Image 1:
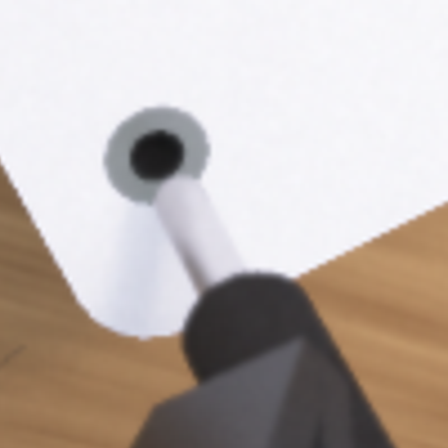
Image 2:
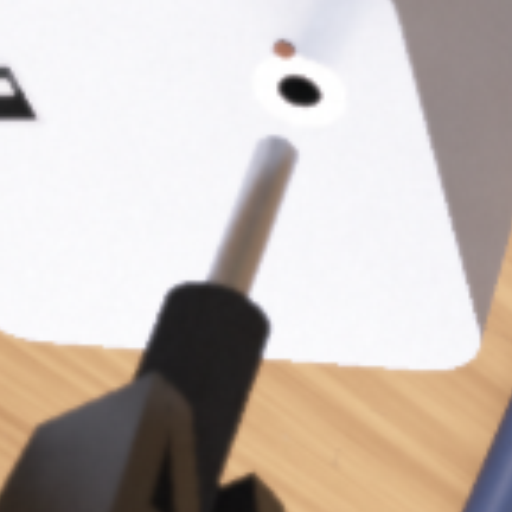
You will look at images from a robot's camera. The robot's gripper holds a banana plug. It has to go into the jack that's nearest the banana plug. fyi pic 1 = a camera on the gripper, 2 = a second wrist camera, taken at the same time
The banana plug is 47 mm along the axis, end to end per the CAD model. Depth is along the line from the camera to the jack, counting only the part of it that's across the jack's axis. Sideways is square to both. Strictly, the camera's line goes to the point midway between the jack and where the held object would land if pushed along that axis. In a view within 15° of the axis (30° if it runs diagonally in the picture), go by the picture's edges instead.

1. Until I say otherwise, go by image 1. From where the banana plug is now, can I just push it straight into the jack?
Yes. It's lined up and straight, so push it straight in.
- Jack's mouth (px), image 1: (156, 156)
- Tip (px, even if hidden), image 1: (178, 197)
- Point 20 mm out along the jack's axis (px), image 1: (229, 295)
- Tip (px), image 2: (279, 146)
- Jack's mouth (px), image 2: (299, 91)
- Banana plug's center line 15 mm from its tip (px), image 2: (228, 286)
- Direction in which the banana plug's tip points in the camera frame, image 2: [0.31, -0.86, 0.40]
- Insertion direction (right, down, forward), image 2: [0.31, -0.86, 0.40]
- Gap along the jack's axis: 6.4 mm
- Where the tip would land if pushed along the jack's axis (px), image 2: (299, 91)
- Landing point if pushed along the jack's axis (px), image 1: (157, 156)
